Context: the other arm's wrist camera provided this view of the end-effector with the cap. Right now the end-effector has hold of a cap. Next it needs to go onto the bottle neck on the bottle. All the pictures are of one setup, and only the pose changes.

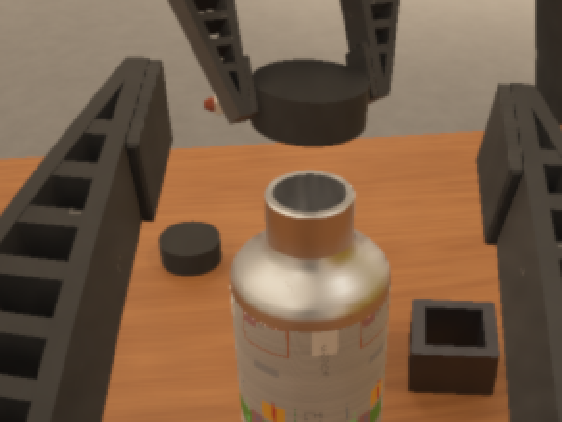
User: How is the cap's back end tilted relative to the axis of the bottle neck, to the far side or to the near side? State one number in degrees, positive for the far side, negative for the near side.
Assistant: 1
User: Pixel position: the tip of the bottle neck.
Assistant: (309, 192)
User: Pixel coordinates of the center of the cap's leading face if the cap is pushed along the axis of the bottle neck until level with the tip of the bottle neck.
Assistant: (308, 186)
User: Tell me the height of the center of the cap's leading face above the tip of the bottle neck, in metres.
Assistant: 0.0191

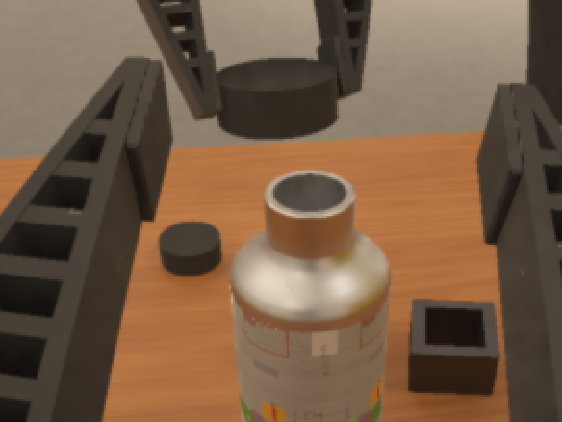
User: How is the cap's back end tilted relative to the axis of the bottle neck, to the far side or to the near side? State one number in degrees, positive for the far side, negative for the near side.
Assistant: 6
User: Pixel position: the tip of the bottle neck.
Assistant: (309, 192)
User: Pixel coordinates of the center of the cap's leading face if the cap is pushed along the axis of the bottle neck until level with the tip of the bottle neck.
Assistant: (280, 200)
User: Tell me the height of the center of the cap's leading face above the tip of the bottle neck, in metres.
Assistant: 0.0235

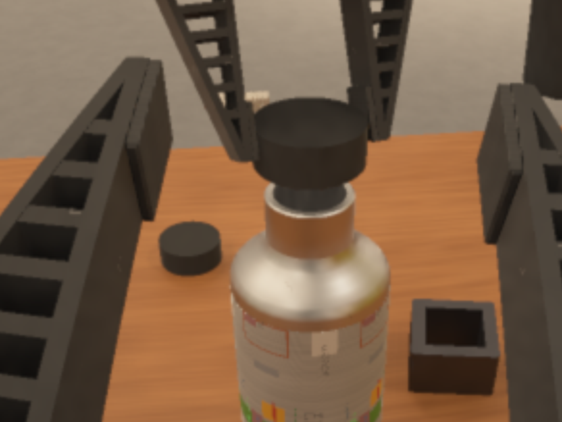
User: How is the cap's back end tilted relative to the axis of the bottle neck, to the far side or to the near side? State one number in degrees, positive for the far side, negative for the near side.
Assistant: 0
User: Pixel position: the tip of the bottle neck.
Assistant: (309, 192)
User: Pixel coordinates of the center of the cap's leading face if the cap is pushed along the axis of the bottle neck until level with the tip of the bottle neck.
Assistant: (309, 192)
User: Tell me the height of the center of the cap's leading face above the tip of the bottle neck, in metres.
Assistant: 0.0092

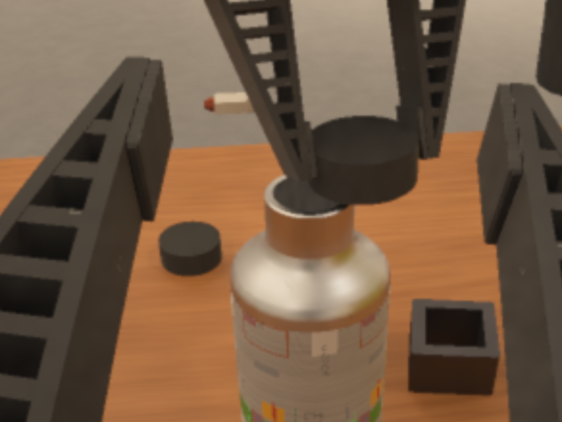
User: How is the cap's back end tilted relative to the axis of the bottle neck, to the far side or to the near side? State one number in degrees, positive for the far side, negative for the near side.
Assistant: 1
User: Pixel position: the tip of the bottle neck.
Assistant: (309, 192)
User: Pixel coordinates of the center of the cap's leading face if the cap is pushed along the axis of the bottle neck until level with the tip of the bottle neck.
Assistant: (362, 183)
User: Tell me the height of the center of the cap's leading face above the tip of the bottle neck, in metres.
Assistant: 0.0017

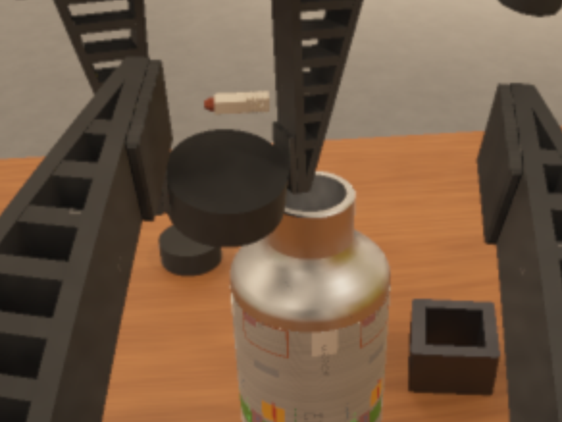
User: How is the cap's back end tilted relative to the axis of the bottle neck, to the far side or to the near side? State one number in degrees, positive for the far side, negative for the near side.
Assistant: -14
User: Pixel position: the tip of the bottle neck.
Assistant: (309, 192)
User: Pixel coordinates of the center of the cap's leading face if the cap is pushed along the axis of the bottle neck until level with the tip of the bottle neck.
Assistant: (226, 219)
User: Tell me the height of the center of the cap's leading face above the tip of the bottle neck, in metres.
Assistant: 0.0045

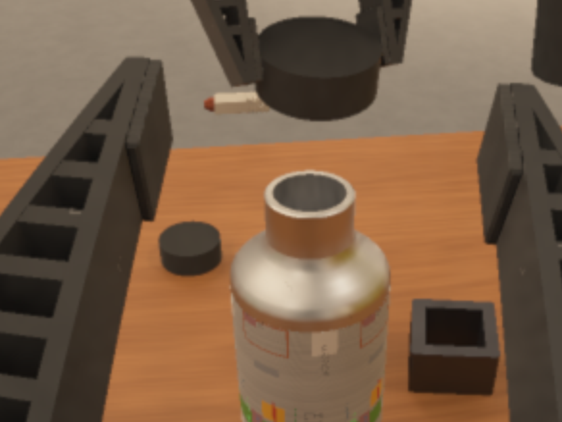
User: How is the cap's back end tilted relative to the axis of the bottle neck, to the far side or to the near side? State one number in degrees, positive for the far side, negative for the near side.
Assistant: -9
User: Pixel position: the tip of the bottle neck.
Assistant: (309, 192)
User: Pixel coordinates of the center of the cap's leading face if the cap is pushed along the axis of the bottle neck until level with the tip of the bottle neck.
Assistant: (315, 200)
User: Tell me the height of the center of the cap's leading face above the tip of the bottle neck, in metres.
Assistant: 0.0319

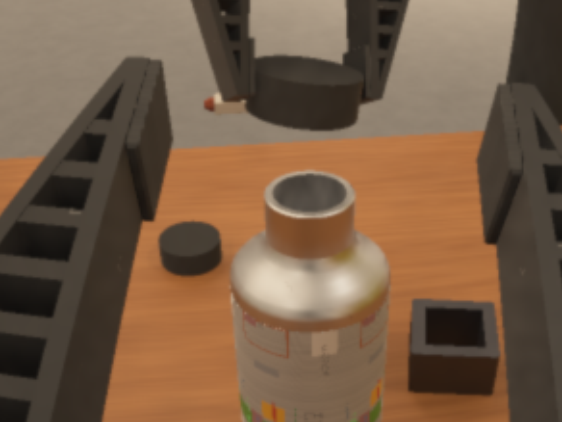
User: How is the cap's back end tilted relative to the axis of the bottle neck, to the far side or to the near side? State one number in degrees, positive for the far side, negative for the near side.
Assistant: 8
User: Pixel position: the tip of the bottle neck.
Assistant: (309, 192)
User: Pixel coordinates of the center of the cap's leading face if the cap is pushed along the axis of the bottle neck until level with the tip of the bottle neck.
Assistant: (301, 178)
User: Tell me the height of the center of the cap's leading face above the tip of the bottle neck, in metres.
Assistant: 0.0197

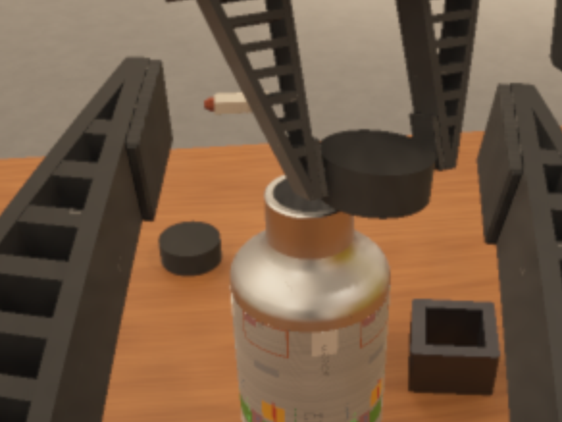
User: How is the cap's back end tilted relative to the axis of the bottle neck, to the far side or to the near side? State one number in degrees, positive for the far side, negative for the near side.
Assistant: 5
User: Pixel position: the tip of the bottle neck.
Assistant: (309, 192)
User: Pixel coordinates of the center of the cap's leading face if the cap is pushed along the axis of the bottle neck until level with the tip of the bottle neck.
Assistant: (372, 203)
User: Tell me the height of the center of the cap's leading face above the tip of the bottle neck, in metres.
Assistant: 0.0030
